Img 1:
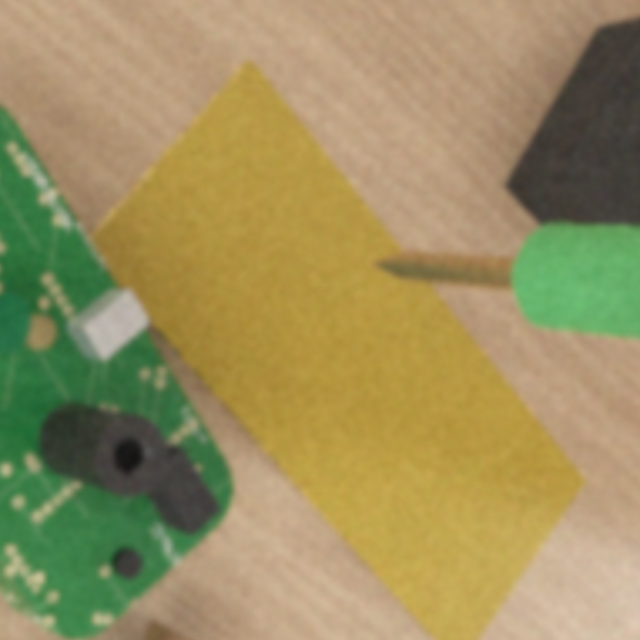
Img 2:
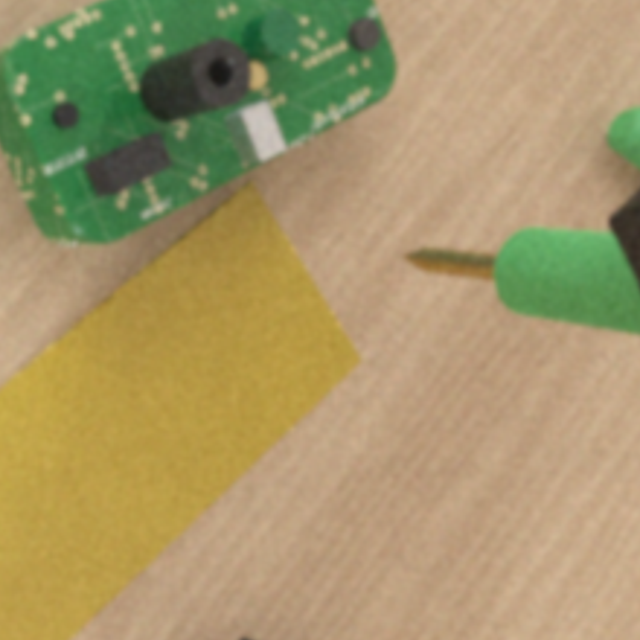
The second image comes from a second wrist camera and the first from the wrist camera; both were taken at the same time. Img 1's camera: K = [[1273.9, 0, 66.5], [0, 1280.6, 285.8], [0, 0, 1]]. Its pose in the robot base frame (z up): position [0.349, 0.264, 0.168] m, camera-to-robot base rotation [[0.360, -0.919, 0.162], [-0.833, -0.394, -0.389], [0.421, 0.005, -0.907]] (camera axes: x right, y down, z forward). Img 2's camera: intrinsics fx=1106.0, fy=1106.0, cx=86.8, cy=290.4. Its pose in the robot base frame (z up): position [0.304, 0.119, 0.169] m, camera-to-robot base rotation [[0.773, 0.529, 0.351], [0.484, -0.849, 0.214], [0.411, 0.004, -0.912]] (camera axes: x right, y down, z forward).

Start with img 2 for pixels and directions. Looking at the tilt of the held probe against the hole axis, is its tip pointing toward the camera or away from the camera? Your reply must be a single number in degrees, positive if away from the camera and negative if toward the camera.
5.4

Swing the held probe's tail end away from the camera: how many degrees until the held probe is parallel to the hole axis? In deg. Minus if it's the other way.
5.4

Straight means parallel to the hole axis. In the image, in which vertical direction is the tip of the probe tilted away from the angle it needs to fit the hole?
Up

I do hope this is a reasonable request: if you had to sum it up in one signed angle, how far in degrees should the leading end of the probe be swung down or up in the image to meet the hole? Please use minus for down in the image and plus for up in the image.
-4.6°

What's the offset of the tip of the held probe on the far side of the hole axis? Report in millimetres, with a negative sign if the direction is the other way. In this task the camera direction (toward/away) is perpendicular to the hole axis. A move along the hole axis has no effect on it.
14.0

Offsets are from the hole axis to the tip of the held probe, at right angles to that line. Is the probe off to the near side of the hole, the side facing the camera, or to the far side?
far

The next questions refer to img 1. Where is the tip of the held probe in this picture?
[373, 263]

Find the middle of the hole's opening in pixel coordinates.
[131, 456]

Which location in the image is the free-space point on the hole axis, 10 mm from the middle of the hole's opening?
[172, 467]

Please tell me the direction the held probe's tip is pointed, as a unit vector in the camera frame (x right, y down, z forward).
[-0.51, -0.07, 0.86]

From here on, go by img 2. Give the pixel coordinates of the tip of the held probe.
[403, 256]

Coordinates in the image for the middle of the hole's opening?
[222, 72]

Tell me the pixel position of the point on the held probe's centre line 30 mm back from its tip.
[564, 275]

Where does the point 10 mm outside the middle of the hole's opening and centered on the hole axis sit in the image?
[260, 59]

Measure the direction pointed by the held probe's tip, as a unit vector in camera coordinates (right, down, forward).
[-0.34, -0.10, 0.94]

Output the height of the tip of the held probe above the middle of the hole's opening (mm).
16.3 mm

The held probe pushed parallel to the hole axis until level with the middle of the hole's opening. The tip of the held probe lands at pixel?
[331, 259]

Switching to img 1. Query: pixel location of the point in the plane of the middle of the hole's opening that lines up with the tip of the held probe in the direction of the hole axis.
[293, 265]

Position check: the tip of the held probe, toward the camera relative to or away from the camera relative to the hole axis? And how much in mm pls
Away, 20.7 mm

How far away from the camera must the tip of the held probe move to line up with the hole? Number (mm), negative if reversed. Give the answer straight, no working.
-20.7
